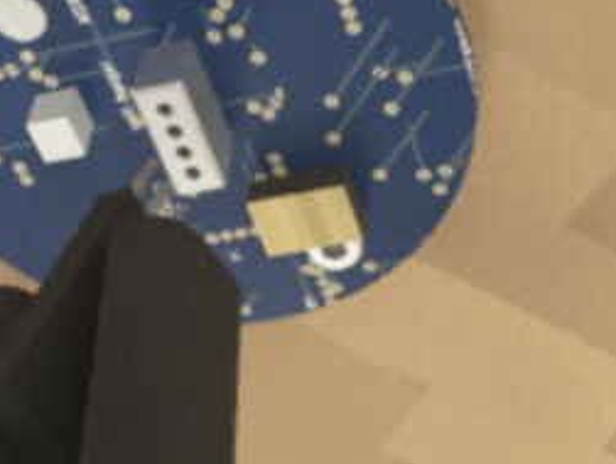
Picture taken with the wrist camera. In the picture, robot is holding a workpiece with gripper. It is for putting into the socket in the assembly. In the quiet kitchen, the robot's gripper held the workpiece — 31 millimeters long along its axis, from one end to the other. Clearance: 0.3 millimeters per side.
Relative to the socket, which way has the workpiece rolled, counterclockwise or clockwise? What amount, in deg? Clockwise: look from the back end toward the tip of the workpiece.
12.6° counterclockwise

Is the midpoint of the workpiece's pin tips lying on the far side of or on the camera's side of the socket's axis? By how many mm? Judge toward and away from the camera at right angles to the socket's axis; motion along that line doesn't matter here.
1 mm to the camera's side

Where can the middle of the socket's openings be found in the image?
[178, 142]

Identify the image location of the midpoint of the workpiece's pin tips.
[174, 195]

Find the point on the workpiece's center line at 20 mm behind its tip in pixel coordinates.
[86, 343]

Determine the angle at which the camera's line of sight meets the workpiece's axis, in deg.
44.8

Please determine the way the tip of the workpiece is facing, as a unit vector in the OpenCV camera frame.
[0.30, -0.69, 0.66]

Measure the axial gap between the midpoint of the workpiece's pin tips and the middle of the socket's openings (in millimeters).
8

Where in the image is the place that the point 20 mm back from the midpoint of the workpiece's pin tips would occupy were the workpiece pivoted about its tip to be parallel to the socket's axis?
[140, 353]

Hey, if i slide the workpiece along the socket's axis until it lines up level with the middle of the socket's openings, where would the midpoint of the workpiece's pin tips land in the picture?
[186, 140]

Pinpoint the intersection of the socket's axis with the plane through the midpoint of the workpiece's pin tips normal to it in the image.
[166, 198]
